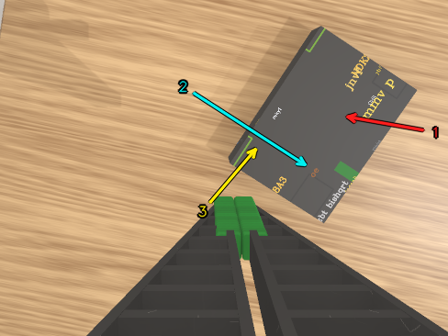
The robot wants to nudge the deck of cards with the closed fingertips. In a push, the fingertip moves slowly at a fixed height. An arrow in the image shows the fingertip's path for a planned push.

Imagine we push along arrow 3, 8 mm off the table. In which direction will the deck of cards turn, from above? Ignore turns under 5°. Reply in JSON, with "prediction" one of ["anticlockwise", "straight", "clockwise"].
{"prediction": "clockwise"}
